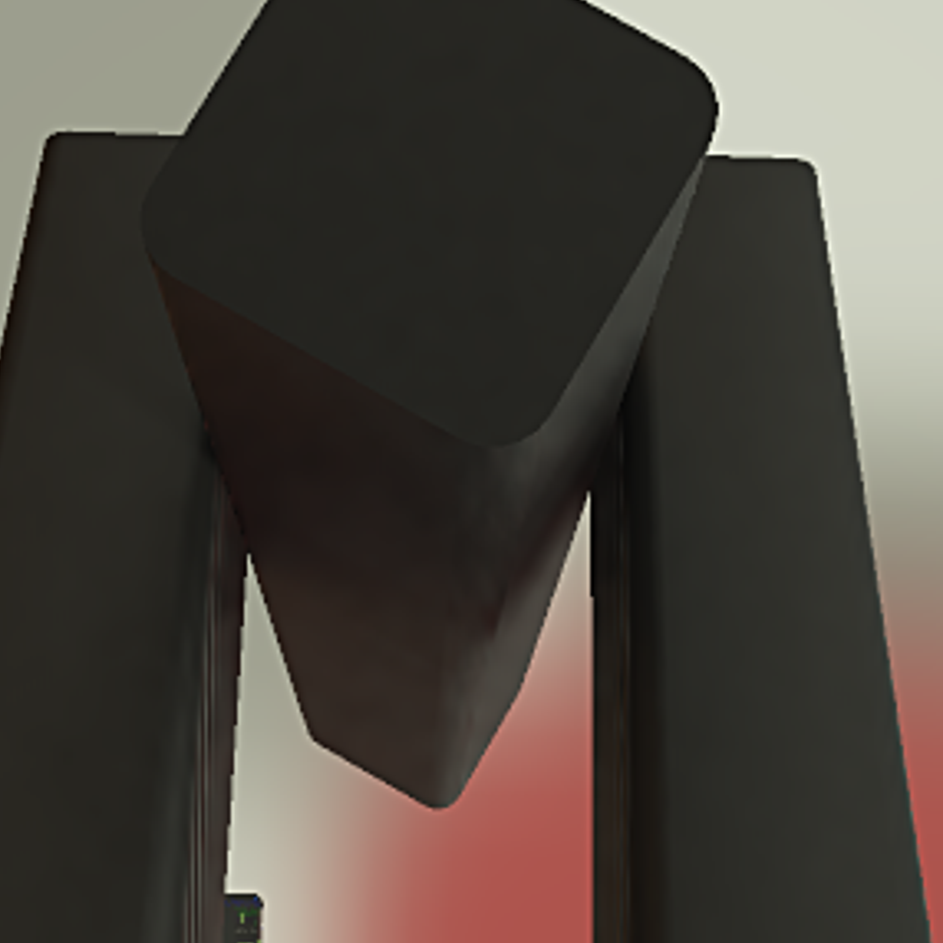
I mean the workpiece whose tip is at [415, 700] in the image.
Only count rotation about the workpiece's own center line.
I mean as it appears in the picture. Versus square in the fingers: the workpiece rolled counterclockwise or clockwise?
Clockwise
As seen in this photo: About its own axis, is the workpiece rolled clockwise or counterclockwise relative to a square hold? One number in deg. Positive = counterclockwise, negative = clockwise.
-28
